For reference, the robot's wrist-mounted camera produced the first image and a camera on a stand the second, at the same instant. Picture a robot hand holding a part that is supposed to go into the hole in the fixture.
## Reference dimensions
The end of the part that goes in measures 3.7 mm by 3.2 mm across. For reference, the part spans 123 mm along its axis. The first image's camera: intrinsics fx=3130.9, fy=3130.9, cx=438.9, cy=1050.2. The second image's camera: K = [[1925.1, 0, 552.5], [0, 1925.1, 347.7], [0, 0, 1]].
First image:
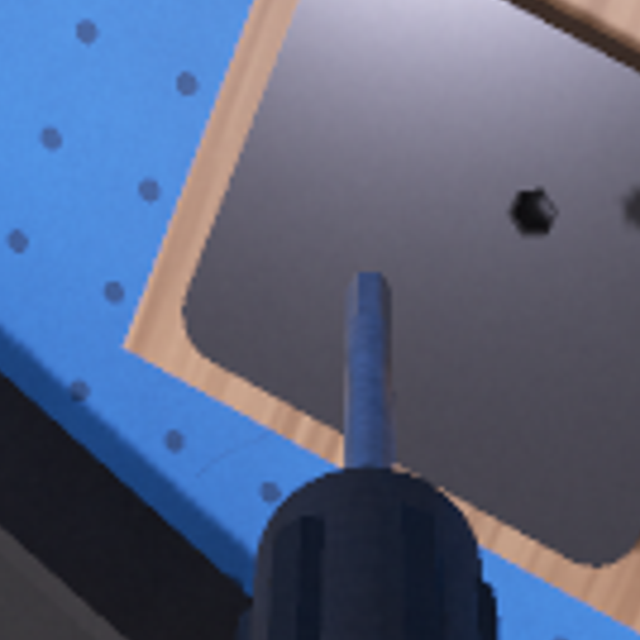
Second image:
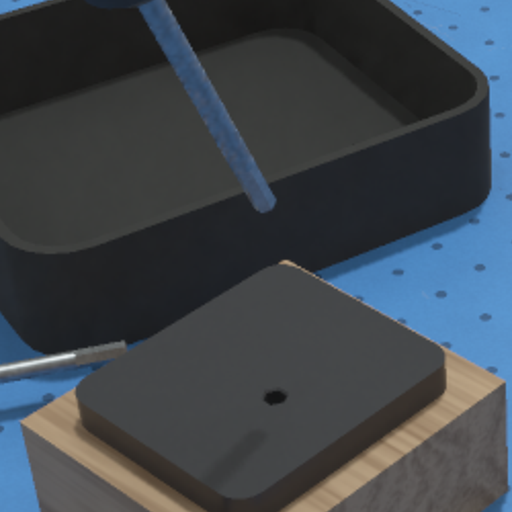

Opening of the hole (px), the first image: (532, 213)
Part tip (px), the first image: (368, 289)
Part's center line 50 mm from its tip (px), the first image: (368, 554)
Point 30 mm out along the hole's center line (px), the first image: (428, 283)
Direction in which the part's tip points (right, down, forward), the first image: [-0.02, -0.57, 0.82]
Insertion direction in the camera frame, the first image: [0.32, -0.43, 0.85]
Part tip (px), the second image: (265, 205)
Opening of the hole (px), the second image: (274, 396)
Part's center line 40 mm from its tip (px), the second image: (166, 30)
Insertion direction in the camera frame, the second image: [0.00, 0.78, 0.62]
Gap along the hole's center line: 37 mm
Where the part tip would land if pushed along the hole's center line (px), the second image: (286, 387)
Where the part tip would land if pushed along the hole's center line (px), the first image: (504, 200)
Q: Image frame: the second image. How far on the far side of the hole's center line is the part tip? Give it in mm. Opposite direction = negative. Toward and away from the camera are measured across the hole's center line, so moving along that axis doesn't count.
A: 2
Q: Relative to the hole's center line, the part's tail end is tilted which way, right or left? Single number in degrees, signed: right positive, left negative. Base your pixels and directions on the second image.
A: -16
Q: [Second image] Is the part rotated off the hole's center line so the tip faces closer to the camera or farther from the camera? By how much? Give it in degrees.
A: Farther, 14 degrees
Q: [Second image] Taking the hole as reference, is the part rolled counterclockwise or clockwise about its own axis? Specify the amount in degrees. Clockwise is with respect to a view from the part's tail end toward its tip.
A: Hard to tell from this view: somewhere between 20 degrees clockwise and 10 degrees counterclockwise. I'd look again from closer, or from another side.
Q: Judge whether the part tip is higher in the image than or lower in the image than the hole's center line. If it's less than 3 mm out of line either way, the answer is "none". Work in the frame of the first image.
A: none
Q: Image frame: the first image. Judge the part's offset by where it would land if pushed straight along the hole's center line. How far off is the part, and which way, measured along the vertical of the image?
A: 1 mm toward the top
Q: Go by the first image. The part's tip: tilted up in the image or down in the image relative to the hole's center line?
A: Up
